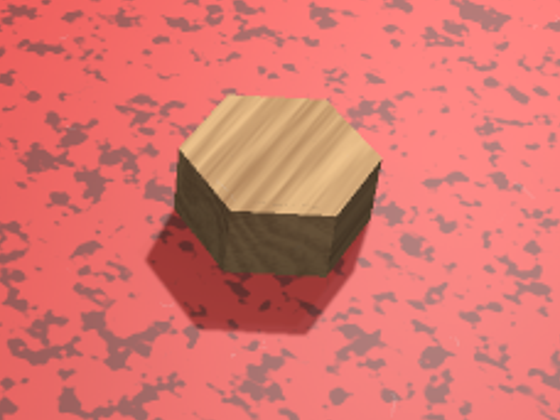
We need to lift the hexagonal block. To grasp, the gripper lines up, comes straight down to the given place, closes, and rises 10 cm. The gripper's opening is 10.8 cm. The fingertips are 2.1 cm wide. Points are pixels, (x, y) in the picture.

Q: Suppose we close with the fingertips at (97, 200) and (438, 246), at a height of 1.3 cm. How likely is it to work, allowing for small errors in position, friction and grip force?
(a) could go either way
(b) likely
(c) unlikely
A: a
